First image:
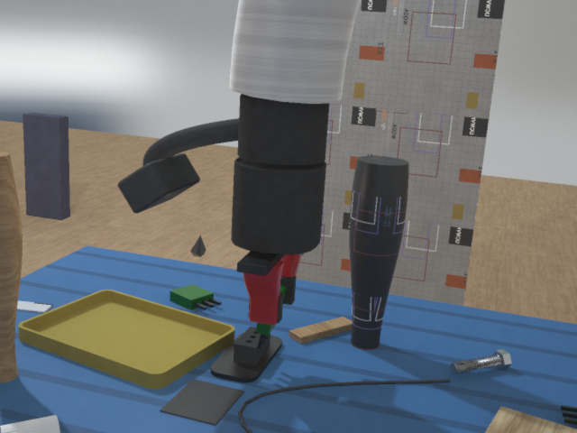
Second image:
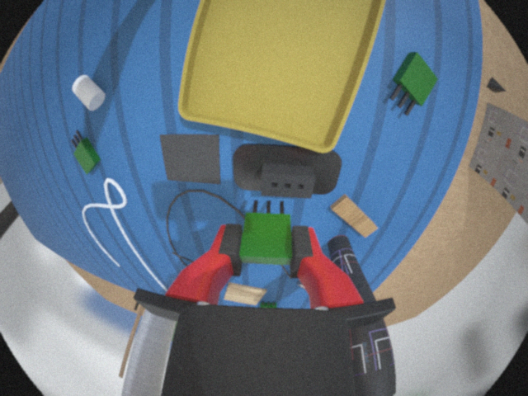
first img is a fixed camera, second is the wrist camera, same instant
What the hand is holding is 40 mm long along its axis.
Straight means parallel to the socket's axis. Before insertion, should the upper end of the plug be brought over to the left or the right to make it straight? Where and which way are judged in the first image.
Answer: left

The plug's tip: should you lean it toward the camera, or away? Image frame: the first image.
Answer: toward

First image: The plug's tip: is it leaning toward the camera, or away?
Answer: away

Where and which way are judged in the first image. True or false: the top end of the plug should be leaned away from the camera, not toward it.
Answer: True

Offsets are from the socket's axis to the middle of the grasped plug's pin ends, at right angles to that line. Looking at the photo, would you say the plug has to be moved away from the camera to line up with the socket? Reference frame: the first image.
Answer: Yes

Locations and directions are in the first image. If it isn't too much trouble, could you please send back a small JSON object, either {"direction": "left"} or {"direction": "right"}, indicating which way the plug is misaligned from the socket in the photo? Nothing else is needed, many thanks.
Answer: {"direction": "right"}

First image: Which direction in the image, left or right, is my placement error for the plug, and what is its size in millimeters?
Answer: Right, 7.1 mm
